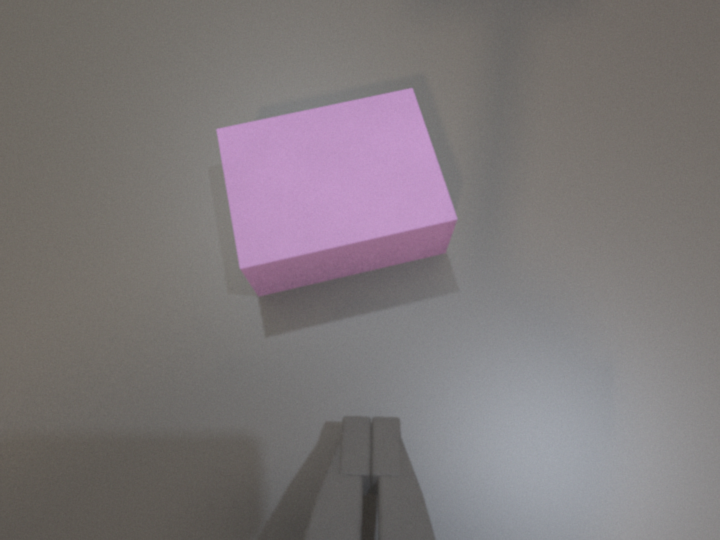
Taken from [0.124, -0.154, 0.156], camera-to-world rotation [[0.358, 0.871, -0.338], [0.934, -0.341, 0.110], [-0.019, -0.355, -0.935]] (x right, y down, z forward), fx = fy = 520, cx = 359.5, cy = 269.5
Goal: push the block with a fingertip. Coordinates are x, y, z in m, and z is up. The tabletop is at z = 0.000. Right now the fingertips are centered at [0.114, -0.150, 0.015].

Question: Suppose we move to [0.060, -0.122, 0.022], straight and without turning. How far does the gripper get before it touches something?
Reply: About 0.047 m
